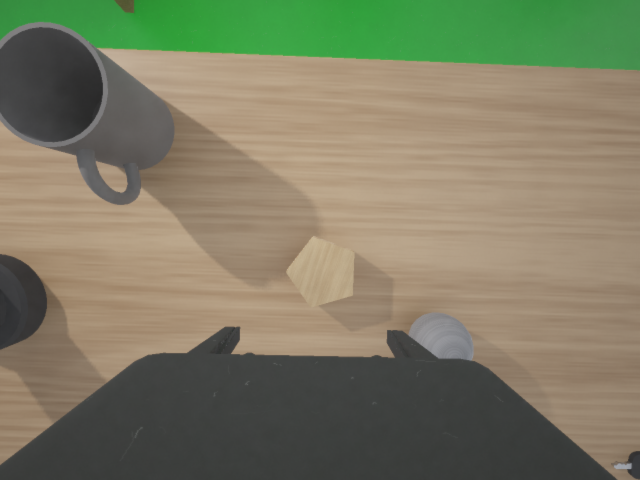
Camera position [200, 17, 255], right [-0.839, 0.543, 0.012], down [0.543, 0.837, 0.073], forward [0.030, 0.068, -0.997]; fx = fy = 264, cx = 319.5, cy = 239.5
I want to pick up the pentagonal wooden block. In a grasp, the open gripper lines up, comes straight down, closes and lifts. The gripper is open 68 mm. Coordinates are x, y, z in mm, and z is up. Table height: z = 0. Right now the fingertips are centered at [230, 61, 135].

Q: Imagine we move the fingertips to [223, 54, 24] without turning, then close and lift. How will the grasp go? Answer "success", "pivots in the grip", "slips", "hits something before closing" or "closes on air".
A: closes on air

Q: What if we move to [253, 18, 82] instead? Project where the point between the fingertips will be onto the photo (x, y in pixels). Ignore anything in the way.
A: [250, 265]

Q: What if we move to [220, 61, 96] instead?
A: [328, 297]

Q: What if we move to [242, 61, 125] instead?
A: [294, 338]

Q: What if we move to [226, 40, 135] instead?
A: [296, 293]

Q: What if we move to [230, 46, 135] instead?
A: [295, 307]

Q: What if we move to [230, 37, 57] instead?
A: [297, 264]

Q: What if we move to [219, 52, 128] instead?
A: [322, 301]

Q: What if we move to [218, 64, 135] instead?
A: [339, 327]
